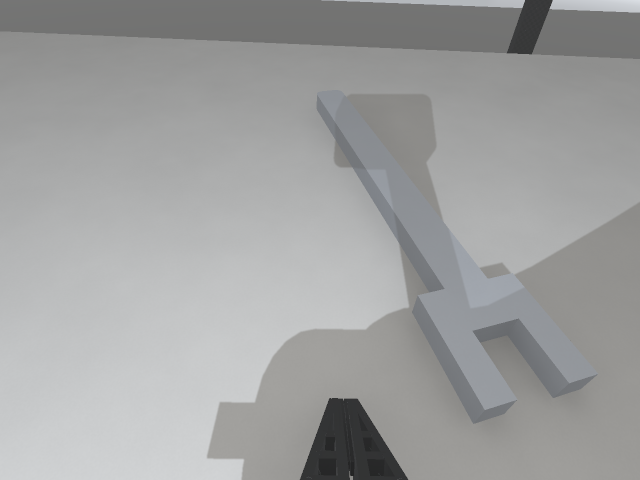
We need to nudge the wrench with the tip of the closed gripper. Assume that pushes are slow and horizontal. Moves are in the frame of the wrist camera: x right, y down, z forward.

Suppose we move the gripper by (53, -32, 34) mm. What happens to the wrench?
It slides, and turns counterclockwise by about 10° (seen from above).
